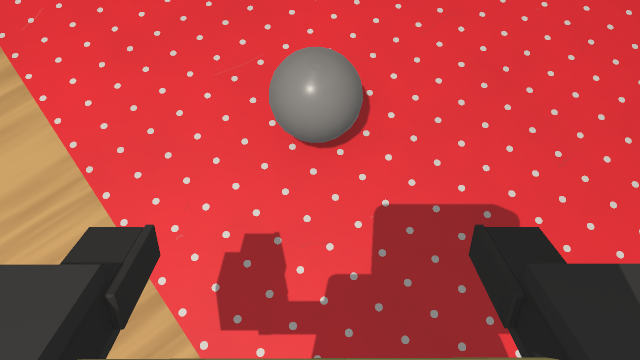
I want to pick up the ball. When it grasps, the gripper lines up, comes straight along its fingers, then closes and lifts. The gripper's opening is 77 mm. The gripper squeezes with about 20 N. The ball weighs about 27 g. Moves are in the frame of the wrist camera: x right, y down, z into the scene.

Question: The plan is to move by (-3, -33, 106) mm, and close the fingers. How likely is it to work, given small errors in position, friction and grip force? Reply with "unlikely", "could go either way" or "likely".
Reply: unlikely
